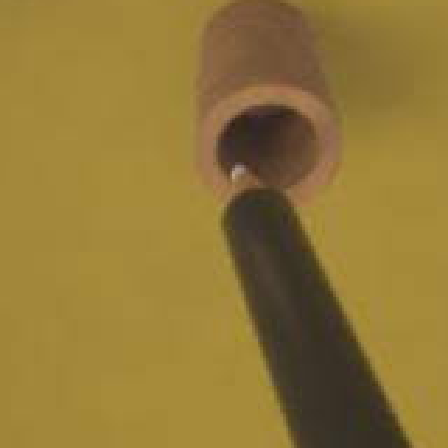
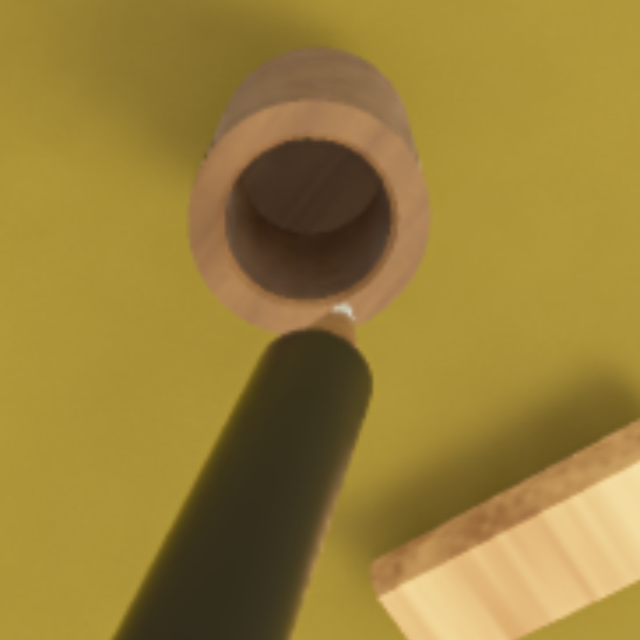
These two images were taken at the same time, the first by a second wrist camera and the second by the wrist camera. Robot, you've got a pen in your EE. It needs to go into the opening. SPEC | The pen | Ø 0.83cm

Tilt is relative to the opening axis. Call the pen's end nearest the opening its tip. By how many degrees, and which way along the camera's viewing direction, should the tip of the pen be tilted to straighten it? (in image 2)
5° away from the camera

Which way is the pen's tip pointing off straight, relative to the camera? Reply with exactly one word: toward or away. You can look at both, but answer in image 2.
toward

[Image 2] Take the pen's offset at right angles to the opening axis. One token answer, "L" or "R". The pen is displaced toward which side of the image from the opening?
R

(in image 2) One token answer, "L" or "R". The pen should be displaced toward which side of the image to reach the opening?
L

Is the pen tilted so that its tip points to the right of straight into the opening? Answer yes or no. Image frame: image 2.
yes

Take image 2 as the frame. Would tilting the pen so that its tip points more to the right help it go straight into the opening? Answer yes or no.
no

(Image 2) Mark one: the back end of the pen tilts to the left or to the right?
left

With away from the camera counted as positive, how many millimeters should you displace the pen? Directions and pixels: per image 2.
-4.5 mm
